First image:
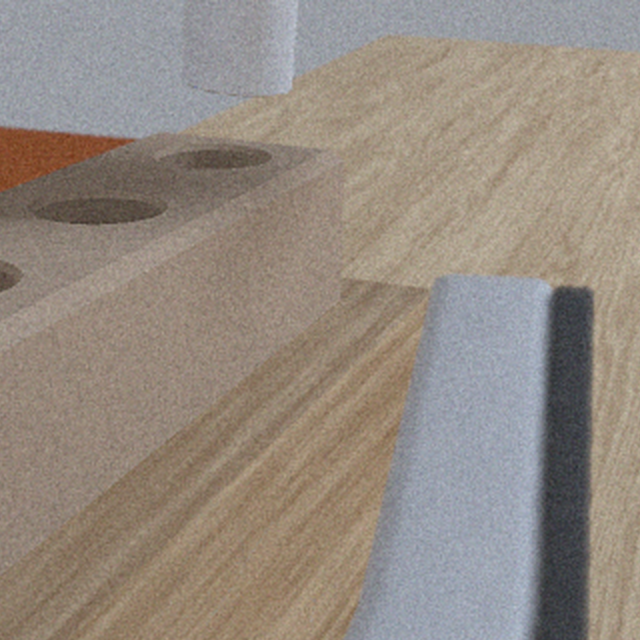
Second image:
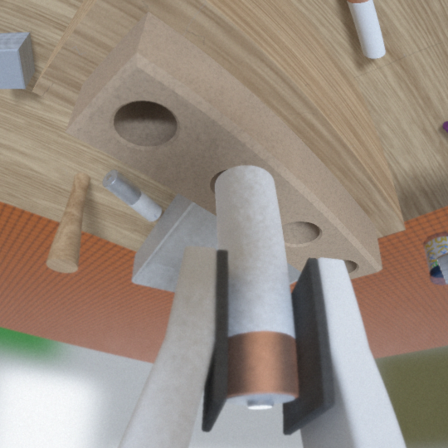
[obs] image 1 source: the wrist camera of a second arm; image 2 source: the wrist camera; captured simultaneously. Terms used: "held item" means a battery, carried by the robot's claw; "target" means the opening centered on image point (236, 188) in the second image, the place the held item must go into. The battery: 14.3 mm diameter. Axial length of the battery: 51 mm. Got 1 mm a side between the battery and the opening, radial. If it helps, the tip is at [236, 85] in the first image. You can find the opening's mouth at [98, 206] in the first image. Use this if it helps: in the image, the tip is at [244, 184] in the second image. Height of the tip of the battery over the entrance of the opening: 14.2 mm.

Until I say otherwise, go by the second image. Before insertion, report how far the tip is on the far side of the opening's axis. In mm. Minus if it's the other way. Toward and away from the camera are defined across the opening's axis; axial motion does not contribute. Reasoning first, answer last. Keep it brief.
The second image: tip at [244, 184], opening at [236, 188]
The first image: tip at [236, 85], opening at [98, 206]
Let g be the gap along the axis, d the offset away from the second image's camera, and s the offset to the right in the second image
s ≈ 2.1 mm
In the second image it looks -0.8 mm out along the axis: 0.78 g + 0.62 d - 0.01 s = -0.8
In the first image it looks 18.6 mm across the axis (right is positive): -0.94 d + 0.35 s = 18.6
Solving: g = 14.1 mm, d = -19.0 mm
=> -19.0
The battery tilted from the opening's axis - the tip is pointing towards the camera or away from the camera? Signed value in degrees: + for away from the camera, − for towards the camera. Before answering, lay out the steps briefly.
Tip at [244, 184]
50 mm back along its center line: [260, 400]
If it were straight, that would be at [243, 401]
The difference has a component of 1.3 px towards the camera
At about 0.59 px/mm, that's 1.3 / 0.59 = 2.2 mm
Its tail end leans asin(2.2 / 50) = 3° that way, so its tip points away from the camera
=> 3
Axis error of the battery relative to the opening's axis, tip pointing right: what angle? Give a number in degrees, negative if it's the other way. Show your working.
Tip at [244, 184]
50 mm back along its center line: [260, 400]
If it were straight, that would be at [243, 401]
The difference has a component of 16.5 px right
At about 5.35 px/mm, that's 16.5 / 5.35 = 3.1 mm
Its tail end leans asin(3.1 / 50) = 4° that way, so its tip points left
=> -4
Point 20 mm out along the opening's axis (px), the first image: [88, 43]
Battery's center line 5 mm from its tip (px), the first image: [238, 45]
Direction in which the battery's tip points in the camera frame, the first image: [-0.10, 0.87, 0.49]
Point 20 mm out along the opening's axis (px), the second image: [237, 244]
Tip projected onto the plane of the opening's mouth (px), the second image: [242, 143]
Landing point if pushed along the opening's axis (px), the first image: [237, 195]
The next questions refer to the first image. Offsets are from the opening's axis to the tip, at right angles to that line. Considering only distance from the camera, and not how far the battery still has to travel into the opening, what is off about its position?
It is too far from the camera
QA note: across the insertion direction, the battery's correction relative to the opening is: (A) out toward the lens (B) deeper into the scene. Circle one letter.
A
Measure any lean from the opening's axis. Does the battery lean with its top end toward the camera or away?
toward
